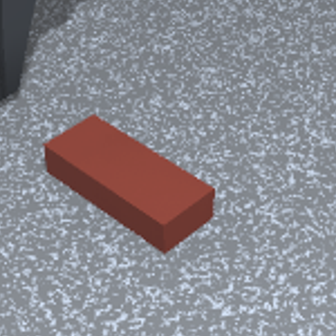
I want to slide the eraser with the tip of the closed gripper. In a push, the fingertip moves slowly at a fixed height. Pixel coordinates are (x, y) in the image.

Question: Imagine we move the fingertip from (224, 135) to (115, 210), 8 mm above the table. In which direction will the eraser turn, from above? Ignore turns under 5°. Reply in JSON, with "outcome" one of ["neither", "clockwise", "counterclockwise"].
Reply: {"outcome": "clockwise"}
